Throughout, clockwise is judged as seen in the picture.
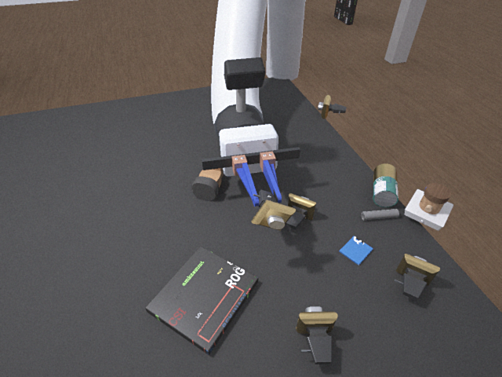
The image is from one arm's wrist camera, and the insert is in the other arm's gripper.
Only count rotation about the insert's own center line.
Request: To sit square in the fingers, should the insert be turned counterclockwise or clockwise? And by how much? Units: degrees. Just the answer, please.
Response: 30° counterclockwise

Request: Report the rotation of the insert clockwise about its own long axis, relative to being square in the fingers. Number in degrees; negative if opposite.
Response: 30
